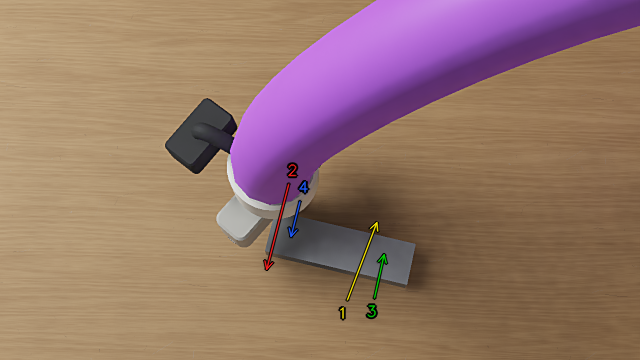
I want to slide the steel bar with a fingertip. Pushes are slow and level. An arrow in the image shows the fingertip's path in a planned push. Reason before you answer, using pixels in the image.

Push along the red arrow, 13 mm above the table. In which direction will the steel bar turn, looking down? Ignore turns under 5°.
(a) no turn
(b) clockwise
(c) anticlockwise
Center of mass: (340, 249)
Path: (288, 184) to (266, 269)
Looking along the push, its line passes 62 mm right of the center of mass.
Pushing on the right turns it counterclockwise.
Answer: c
